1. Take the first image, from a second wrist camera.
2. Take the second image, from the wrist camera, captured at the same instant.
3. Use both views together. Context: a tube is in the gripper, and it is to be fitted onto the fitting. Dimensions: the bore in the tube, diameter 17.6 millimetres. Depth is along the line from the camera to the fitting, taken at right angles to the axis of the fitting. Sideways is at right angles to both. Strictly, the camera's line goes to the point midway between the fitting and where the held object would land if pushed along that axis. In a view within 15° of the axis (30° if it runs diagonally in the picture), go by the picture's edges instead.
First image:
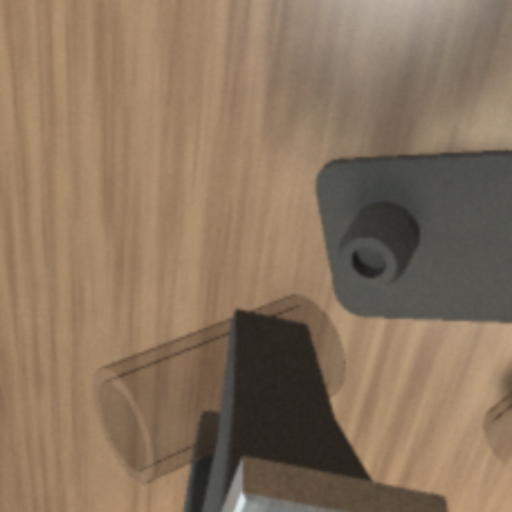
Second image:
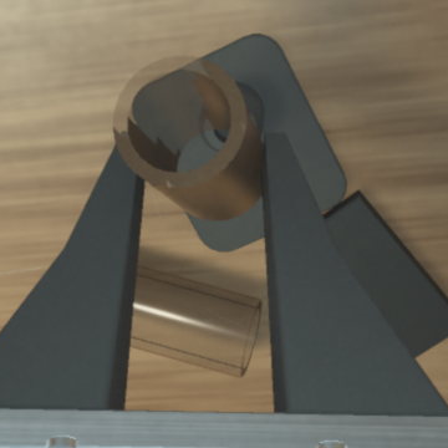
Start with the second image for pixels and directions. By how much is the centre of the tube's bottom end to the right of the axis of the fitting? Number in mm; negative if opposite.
-1
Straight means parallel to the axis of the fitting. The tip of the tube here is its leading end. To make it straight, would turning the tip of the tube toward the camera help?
Yes
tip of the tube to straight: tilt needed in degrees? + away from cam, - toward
-29°
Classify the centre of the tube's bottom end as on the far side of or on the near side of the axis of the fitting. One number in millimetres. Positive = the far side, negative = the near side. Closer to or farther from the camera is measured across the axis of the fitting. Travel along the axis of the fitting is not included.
-2
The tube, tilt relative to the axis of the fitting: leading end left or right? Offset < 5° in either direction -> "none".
Right
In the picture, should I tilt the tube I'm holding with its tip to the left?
Yes
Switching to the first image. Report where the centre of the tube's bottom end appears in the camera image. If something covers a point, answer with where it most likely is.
(309, 346)
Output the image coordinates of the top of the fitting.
(368, 262)
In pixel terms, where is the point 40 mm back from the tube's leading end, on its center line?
(141, 417)
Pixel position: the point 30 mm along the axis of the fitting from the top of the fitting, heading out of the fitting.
(326, 332)
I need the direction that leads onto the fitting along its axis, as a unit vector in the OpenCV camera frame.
[0.41, -0.55, 0.73]
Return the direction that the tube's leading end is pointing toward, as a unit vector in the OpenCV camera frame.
[0.82, -0.32, 0.48]
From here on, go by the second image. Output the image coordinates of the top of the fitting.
(230, 128)
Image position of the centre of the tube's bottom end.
(217, 169)
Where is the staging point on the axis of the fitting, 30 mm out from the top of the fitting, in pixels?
(222, 168)
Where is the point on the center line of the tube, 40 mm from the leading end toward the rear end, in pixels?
(183, 126)
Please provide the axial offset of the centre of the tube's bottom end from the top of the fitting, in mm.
35 mm
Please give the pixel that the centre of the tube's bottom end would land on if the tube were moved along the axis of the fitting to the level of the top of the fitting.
(226, 121)
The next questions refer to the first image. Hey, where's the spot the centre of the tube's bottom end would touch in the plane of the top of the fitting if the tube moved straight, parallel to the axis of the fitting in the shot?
(360, 262)
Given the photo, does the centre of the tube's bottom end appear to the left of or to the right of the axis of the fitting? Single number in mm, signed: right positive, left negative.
-2
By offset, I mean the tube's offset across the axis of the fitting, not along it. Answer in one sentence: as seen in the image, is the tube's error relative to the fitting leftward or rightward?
Its error is leftward.
